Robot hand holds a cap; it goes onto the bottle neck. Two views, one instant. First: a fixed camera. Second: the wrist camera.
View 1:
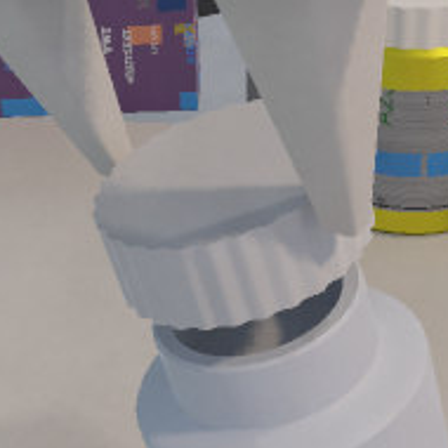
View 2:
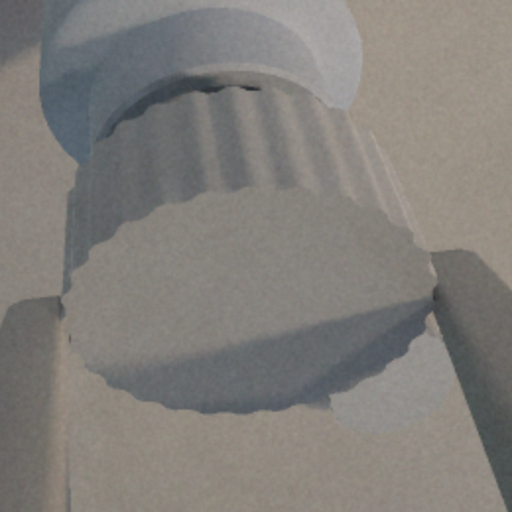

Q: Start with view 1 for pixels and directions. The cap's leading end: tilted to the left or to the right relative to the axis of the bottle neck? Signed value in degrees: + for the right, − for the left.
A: 1
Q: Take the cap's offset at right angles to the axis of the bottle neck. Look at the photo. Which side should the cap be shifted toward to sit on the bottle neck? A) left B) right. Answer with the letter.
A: A
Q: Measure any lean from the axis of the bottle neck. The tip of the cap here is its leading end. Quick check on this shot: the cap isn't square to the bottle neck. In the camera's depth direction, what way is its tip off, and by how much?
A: Toward the camera, 3°
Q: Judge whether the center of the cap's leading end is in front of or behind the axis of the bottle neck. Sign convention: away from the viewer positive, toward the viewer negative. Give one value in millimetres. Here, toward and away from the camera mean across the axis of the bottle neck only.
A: 0.9
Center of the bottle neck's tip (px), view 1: (255, 298)
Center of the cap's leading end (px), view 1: (245, 249)
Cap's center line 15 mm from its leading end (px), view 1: (221, 175)
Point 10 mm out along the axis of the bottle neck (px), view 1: (241, 252)
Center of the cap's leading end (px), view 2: (229, 211)
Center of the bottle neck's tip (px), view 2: (219, 165)
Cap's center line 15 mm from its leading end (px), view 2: (246, 308)
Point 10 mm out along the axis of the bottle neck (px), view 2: (231, 218)
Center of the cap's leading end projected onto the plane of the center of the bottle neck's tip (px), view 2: (217, 159)
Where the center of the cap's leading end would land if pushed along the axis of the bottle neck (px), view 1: (259, 294)
